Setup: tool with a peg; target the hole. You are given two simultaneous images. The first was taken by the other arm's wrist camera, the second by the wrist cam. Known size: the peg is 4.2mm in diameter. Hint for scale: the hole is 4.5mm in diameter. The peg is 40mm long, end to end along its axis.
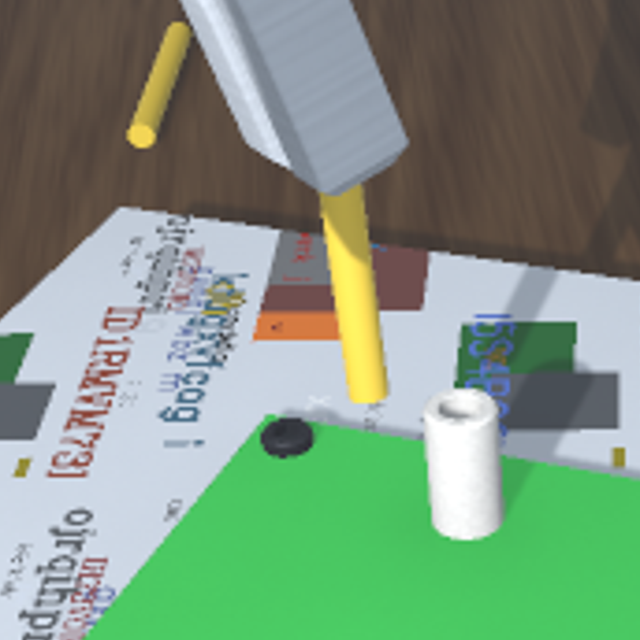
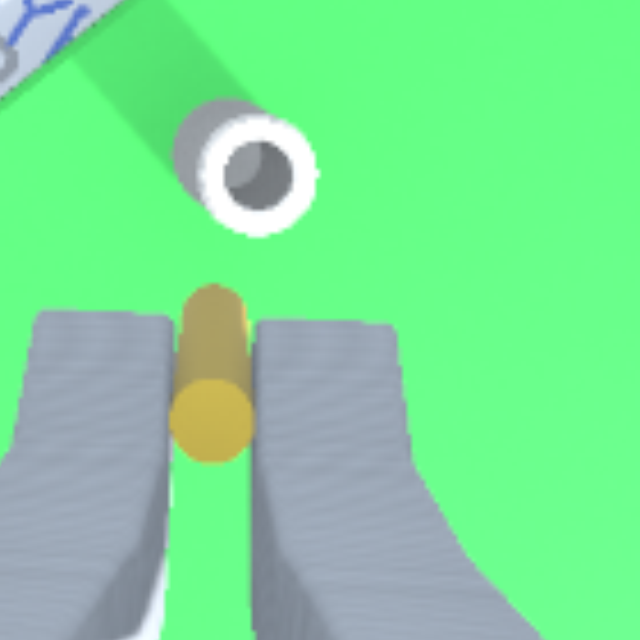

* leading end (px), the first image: [369, 394]
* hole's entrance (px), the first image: [460, 406]
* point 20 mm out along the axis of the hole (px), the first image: [447, 238]
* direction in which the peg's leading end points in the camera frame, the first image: [0.11, 0.87, 0.48]
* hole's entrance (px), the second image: [258, 175]
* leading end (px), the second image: [214, 317]
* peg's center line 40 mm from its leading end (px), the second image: [212, 420]
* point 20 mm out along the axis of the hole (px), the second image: [308, 210]
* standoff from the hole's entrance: 3.0 mm
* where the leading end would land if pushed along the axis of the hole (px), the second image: [208, 310]
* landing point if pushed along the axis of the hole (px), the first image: [371, 418]
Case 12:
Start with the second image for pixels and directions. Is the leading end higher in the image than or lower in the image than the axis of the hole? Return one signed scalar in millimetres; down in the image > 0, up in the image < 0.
8.7
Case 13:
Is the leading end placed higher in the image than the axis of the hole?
no
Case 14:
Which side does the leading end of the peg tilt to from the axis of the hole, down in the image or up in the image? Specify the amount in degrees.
down, 1°
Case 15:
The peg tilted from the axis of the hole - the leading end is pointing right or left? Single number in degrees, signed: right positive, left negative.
8
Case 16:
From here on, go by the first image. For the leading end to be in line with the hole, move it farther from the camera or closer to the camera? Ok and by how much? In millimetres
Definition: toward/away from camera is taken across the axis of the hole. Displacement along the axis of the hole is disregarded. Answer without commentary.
farther, 0.9 mm
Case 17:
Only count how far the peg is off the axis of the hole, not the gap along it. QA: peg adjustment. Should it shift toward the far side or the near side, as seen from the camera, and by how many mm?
Far side, 0.9 mm
